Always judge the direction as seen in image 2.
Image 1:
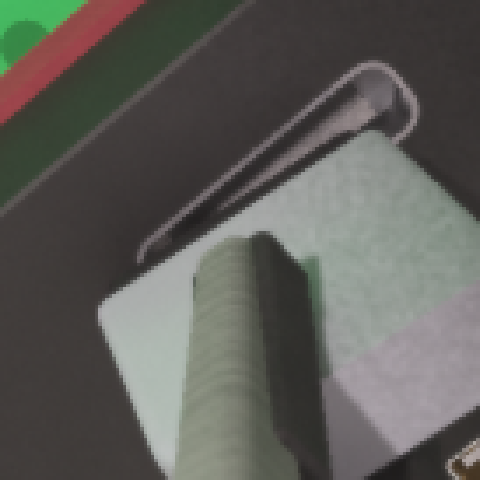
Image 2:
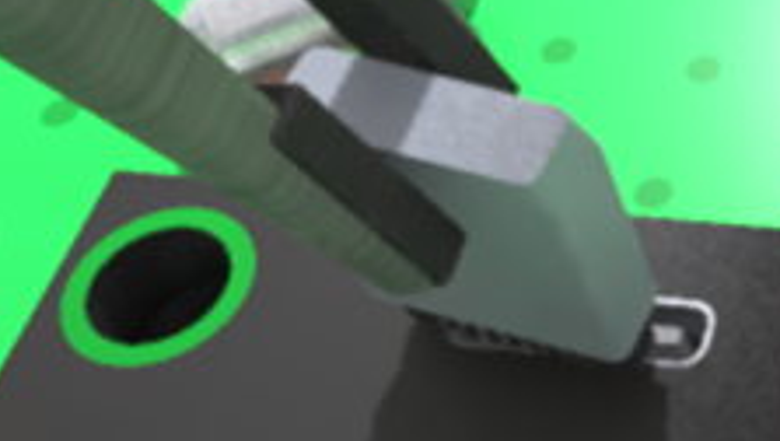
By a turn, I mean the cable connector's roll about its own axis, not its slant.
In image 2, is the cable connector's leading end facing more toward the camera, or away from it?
away
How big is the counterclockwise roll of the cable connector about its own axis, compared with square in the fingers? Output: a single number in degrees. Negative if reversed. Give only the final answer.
-9
